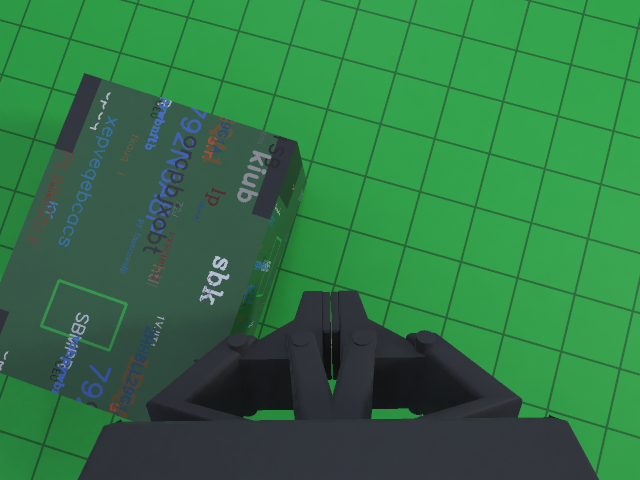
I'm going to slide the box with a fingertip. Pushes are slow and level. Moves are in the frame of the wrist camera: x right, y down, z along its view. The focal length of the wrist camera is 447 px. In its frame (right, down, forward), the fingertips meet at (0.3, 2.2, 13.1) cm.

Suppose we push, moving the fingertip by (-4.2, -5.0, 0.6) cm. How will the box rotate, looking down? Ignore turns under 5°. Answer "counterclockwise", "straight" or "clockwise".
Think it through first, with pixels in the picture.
The push goes from (330, 315) to (194, 147).
In the picture, it goes mostly up.
The center of mass is at (168, 255). Projected to the push's height, it's at (143, 251).
The push's line passes right of the center of mass.
Pushing up, right of the center of mass, turns it counterclockwise.
Answer: counterclockwise
